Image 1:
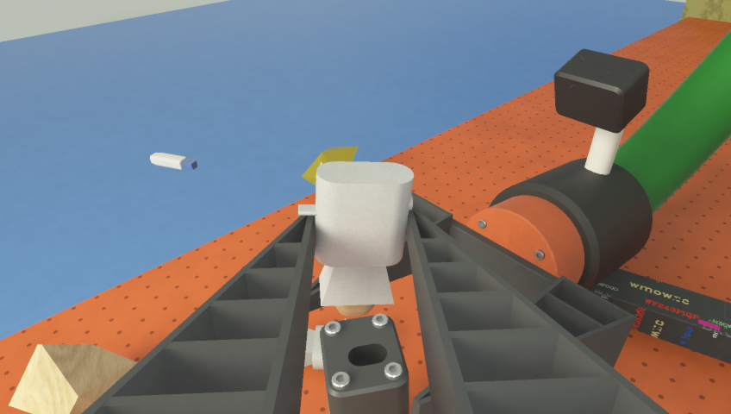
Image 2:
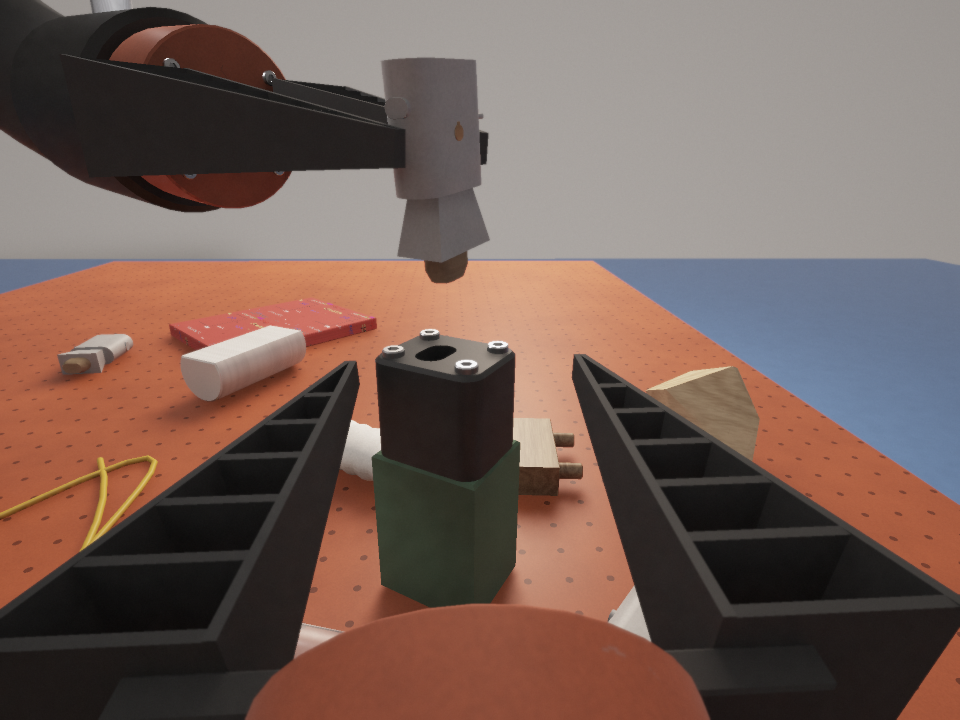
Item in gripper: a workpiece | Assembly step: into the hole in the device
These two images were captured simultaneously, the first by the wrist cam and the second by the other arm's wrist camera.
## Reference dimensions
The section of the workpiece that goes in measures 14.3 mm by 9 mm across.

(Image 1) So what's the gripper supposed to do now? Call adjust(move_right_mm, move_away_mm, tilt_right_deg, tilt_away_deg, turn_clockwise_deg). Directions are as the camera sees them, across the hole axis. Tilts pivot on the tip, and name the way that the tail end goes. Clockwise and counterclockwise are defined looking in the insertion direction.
adjust(3.6, -2.0, -7, -1, -3)
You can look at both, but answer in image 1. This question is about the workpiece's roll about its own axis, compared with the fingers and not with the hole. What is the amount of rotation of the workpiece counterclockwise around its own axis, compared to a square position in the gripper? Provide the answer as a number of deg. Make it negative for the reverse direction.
5
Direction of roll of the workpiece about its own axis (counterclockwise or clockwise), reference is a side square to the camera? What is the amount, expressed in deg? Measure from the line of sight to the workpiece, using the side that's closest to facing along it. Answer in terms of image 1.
counterclockwise, 9°
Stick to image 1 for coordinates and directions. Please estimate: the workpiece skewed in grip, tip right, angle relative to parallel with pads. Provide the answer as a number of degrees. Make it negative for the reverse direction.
-5
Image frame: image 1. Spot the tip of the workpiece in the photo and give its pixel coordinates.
(354, 308)
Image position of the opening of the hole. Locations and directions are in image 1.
(367, 354)
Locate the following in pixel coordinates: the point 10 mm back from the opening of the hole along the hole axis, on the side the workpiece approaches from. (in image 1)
(366, 336)
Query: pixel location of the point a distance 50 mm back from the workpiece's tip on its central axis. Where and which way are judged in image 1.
(364, 182)
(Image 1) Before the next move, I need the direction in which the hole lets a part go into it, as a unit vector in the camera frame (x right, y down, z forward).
[0.03, 0.83, 0.56]
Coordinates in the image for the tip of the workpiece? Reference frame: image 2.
(447, 277)
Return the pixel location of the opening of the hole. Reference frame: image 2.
(436, 352)
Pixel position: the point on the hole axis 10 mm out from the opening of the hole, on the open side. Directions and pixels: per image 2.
(435, 320)
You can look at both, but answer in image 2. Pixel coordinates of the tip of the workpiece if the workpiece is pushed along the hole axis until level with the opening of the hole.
(448, 350)
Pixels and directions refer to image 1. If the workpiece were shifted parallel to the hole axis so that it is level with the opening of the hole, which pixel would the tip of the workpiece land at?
(357, 351)
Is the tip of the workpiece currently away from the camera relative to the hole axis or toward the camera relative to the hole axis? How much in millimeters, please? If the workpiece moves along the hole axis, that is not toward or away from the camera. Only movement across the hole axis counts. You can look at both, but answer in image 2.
away, 2 mm
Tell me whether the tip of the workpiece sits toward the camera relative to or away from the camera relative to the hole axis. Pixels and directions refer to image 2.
away
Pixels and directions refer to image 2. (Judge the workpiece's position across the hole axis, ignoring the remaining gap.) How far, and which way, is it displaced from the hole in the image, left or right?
4 mm right
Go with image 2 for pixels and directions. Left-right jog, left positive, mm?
4 mm
